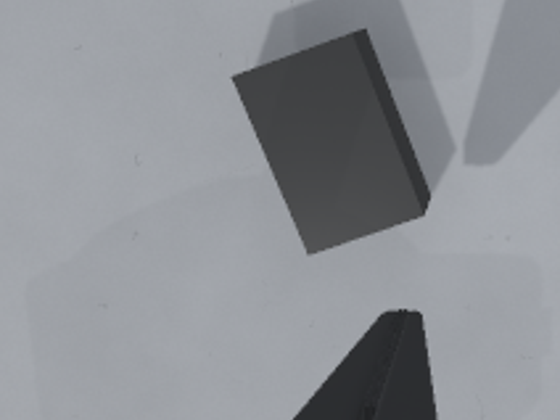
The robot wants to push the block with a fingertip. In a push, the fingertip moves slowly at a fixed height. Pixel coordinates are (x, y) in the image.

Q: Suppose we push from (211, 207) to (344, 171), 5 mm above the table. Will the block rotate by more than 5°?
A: Yes
